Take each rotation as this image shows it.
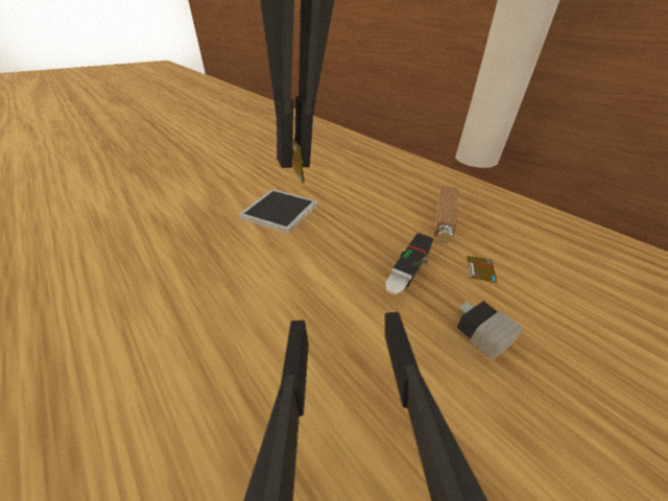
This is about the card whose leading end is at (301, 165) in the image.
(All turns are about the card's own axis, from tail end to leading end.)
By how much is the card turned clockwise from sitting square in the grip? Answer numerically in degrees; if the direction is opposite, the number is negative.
-11
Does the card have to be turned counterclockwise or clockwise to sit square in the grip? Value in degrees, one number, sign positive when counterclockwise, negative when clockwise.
-11
